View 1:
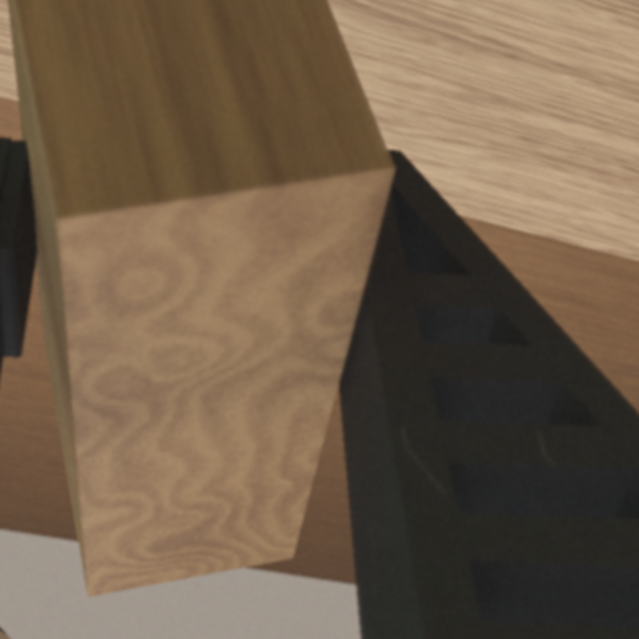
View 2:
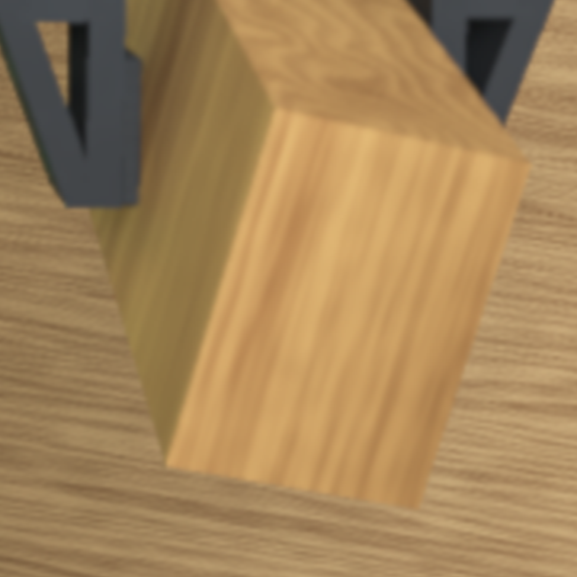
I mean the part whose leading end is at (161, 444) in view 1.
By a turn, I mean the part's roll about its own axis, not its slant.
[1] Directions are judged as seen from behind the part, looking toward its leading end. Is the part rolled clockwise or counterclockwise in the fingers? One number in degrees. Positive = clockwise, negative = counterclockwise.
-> -13
